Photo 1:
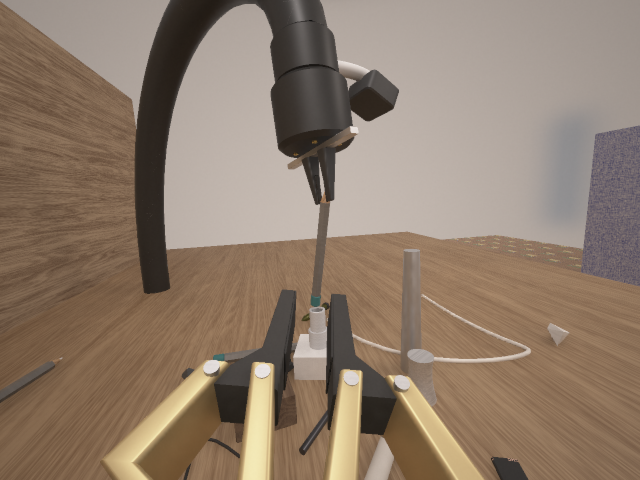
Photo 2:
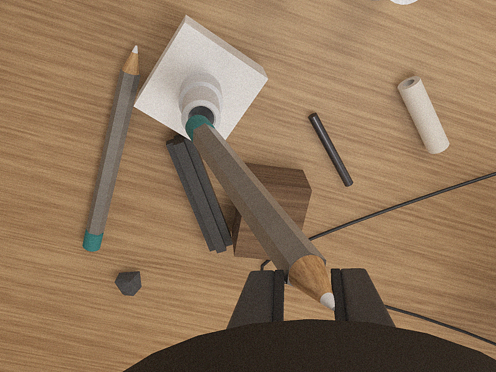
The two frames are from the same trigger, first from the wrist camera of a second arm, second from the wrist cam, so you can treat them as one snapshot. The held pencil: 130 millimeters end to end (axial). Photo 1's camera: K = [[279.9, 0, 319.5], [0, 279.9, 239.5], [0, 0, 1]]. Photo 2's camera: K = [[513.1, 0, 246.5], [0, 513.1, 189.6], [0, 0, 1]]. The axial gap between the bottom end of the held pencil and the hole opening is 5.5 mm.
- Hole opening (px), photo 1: (317, 309)
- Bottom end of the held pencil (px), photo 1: (315, 304)
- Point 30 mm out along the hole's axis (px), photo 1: (315, 283)
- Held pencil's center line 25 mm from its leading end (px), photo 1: (317, 284)
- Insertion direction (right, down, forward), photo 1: [0.04, 0.99, 0.16]
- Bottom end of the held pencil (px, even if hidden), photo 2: (197, 126)
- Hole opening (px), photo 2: (201, 119)
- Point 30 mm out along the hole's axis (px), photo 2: (201, 144)
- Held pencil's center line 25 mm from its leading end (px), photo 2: (211, 145)
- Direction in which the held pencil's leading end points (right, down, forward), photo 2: [-0.31, -0.41, 0.86]
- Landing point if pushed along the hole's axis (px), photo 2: (197, 122)
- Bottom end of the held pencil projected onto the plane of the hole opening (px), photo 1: (315, 309)

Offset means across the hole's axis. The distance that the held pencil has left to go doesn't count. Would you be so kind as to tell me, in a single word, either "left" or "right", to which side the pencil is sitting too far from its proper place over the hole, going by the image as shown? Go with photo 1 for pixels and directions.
left

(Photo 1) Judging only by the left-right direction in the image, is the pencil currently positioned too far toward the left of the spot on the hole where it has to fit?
Yes

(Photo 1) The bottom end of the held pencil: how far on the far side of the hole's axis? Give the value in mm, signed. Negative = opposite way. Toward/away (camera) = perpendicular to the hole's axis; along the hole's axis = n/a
0.9

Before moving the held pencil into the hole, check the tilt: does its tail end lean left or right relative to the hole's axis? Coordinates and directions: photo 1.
Right

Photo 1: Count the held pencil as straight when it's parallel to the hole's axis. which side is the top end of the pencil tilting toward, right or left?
right

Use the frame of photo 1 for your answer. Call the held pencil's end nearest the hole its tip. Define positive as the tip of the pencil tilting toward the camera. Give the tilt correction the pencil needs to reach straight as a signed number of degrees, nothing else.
11.1

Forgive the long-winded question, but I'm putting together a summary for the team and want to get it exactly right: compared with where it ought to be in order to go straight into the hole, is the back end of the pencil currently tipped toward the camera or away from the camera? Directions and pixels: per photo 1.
Toward

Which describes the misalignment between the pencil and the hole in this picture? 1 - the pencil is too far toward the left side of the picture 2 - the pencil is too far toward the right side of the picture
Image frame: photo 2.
1

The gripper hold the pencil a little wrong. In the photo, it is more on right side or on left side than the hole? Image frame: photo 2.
Left side
